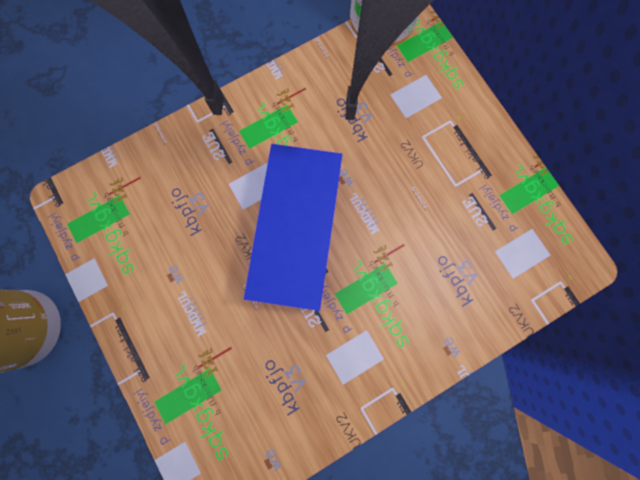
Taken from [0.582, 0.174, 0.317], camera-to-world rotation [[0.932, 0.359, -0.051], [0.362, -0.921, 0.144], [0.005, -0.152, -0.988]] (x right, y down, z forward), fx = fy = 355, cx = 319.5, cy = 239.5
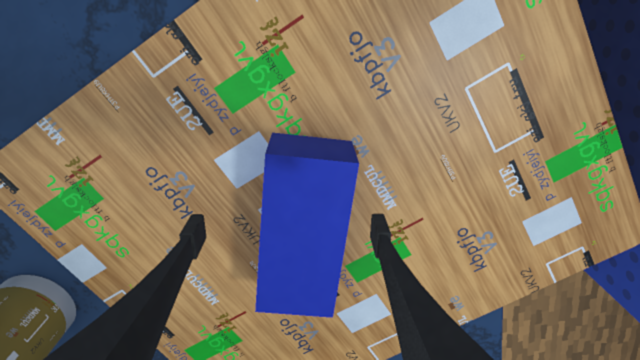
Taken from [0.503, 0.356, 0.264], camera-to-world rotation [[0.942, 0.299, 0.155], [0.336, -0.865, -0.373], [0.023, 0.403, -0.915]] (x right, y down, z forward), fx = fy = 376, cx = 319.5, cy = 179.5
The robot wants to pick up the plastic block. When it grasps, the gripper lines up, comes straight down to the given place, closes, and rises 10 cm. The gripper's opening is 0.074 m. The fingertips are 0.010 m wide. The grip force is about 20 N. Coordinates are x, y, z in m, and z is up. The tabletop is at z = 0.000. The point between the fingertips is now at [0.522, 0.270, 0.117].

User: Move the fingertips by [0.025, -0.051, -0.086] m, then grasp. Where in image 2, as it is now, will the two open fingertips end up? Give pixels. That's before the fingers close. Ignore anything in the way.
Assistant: [254, 232] and [357, 232]

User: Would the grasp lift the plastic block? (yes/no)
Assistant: yes

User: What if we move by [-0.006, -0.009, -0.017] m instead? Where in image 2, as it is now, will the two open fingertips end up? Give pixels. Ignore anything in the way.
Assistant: [197, 220] and [347, 219]

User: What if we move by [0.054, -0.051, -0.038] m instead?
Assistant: [290, 286] and [411, 286]
